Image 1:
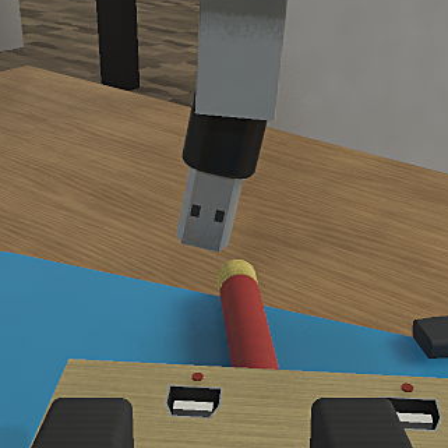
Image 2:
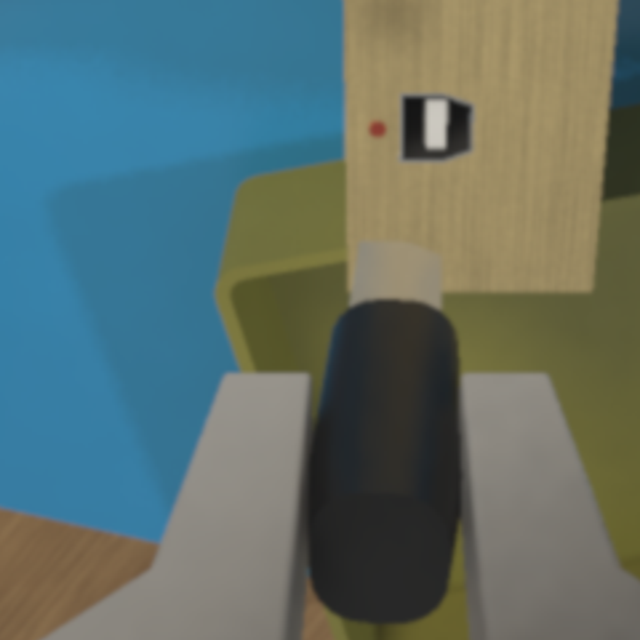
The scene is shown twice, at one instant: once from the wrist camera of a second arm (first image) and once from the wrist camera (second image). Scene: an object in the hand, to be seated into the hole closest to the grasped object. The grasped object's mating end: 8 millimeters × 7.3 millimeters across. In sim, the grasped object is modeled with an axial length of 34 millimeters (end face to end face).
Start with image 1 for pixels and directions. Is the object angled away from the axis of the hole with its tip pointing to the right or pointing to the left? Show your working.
Tip at (202, 239)
10 mm back along its center line: (215, 177)
If it were straight, that would be at (201, 177)
The difference has a component of 13.8 px to the right
At about 6.88 px/mm, that's 13.8 / 6.88 = 2.0 mm
Its back end leans asin(2.0 / 10) = 12° that way, so its tip points to the left
Answer: left
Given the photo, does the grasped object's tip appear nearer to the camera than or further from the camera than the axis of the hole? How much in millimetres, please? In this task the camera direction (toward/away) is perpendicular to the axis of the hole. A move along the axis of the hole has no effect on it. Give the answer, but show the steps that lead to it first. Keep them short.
Image 1: tip at (202, 239), hole at (193, 401)
Image 2: tip at (400, 281), hole at (436, 128)
Let g be the gap along the axis, d the offset away from image 1's camera, and s the offset to the right in image 1
s ≈ 1.6 mm
In image 1 it looks 24.2 mm out along the axis: 0.8 g + 0.6 d = 24.2
In image 2 it looks -4.3 mm across the axis (right is positive): -1.0 d - 0.03 s = -4.3
Solving: g = 27.1 mm, d = 4.3 mm
Answer: further, 4.3 mm
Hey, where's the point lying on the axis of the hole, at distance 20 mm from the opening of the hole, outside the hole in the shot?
(191, 294)
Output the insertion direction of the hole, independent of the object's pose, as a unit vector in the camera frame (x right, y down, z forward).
[-0.01, 0.88, 0.47]
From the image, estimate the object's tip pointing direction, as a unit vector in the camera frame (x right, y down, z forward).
[-0.21, 0.88, 0.43]
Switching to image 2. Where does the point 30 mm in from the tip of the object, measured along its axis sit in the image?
(382, 516)
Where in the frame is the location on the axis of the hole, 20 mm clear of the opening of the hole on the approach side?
(445, 241)
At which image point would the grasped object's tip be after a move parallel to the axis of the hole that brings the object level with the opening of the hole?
(397, 119)
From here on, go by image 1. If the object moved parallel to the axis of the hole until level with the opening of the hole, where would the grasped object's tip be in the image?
(203, 385)
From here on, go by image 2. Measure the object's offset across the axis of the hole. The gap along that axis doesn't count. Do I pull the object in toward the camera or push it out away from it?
Push it out away from the camera, 1.4 mm.
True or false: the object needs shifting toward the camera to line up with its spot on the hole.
False
